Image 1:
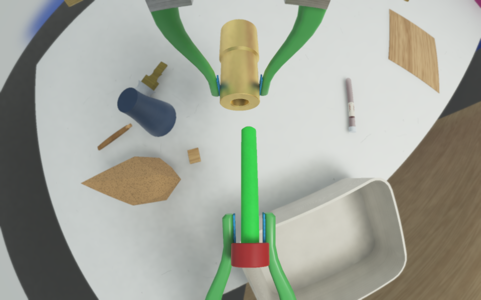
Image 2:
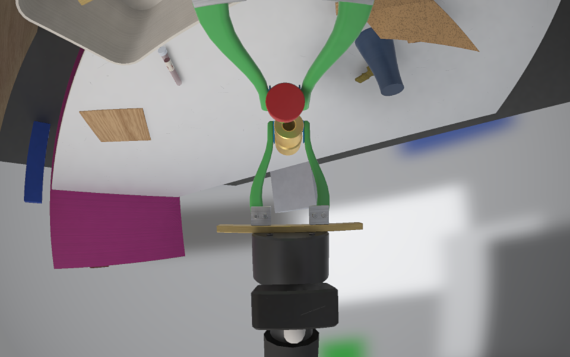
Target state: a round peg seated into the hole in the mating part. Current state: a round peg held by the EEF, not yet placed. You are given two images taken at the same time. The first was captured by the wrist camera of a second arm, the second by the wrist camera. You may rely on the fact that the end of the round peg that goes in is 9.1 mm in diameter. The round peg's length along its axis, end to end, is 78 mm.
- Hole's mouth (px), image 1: (239, 103)
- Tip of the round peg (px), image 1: (248, 129)
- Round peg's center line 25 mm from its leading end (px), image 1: (249, 167)
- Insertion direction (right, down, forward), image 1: [-0.02, -0.98, 0.22]
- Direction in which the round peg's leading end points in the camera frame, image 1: [0.00, -0.89, 0.47]
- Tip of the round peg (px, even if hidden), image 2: (282, 117)
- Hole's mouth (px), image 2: (288, 124)
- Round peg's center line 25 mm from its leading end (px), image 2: (283, 113)
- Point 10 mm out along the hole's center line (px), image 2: (289, 120)
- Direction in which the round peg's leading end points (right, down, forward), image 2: [-0.03, -0.15, 0.99]
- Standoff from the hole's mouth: 17.7 mm
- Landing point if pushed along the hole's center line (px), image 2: (283, 124)
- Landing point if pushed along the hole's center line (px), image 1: (247, 103)
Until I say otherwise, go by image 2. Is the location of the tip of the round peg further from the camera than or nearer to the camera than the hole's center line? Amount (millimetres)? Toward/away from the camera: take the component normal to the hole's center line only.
0.2 mm nearer
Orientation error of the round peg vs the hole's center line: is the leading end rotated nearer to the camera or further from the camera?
Further
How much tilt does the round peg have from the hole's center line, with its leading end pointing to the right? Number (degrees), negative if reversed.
-1
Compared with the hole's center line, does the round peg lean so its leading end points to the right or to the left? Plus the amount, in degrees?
1 degree left
